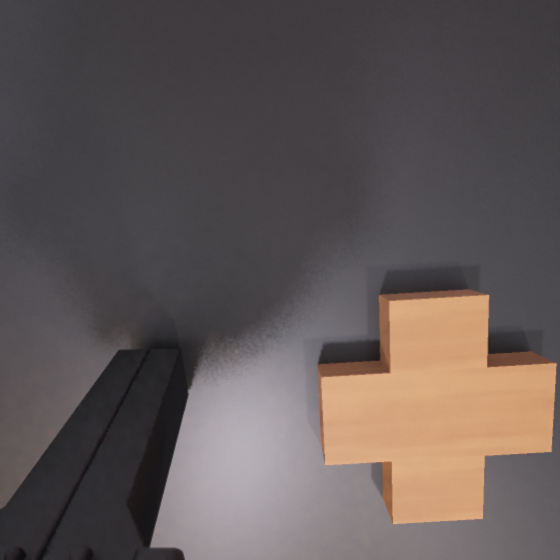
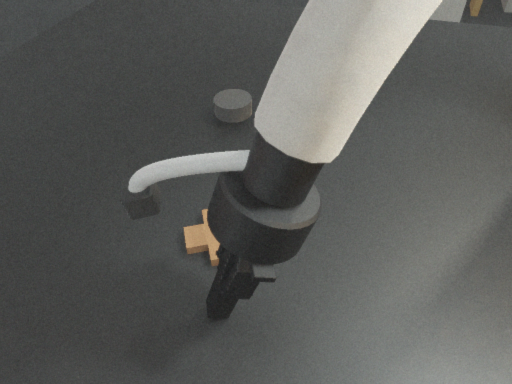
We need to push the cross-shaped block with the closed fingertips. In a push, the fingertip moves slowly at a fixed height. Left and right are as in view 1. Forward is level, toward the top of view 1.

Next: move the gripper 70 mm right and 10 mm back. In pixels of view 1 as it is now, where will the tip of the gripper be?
[369, 401]

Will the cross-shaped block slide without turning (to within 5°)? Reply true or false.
true
